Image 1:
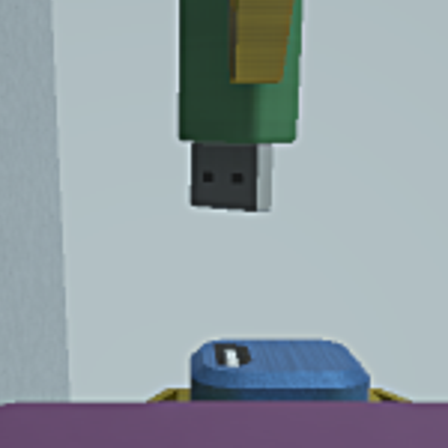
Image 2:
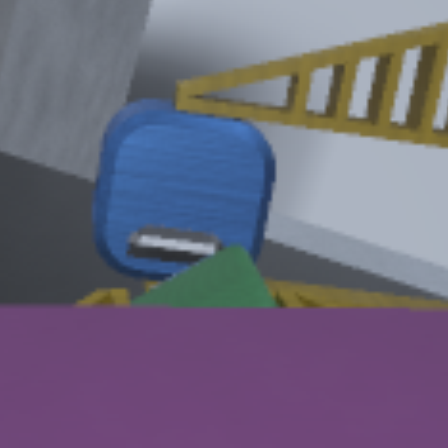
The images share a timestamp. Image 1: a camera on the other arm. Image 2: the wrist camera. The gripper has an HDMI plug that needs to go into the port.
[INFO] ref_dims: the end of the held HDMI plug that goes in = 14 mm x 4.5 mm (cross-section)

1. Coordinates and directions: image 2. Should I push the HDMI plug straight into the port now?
No. Twist the HDMI plug 39° clockwise, as seen from its back end. Then slide it straight in.
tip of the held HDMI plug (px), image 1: (233, 209)
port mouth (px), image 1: (232, 354)
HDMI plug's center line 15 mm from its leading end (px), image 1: (237, 97)
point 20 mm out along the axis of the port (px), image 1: (234, 216)
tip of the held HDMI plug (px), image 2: (191, 283)
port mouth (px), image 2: (177, 246)
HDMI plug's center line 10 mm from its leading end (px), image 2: (196, 303)
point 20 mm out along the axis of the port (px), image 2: (188, 280)
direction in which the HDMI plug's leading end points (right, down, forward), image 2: [0.02, -0.29, 0.96]
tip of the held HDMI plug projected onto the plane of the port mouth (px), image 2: (179, 247)
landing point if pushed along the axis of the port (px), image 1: (231, 354)
